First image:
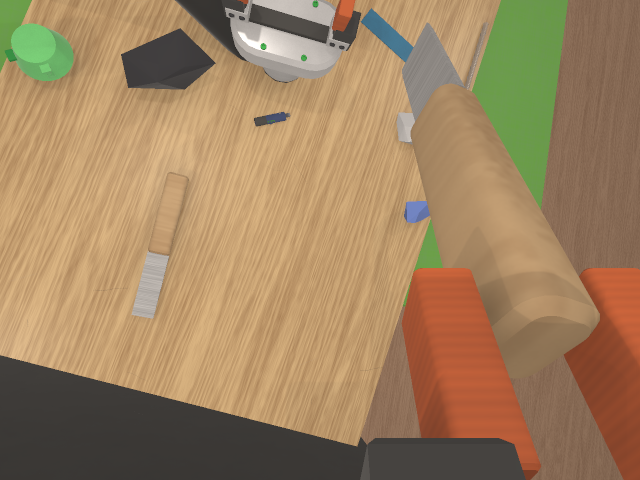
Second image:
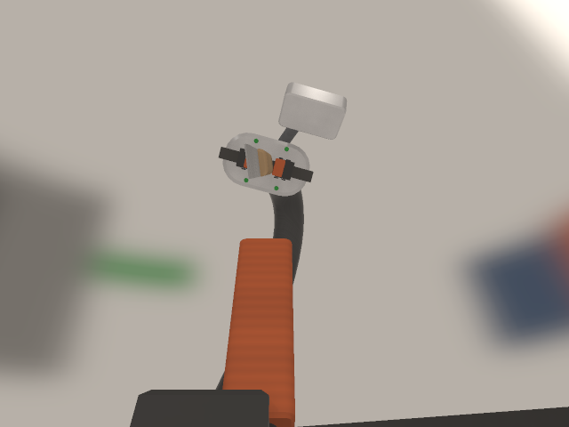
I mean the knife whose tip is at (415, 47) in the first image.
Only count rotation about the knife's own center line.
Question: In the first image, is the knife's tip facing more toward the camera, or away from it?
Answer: Away
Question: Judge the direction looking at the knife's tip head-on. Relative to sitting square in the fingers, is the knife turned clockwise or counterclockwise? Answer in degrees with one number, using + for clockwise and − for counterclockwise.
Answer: -22
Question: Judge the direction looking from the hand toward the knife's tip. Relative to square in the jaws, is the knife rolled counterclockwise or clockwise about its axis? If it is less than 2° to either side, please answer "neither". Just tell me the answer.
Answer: Clockwise
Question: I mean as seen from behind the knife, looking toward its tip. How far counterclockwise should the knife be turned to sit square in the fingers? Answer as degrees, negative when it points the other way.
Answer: 22
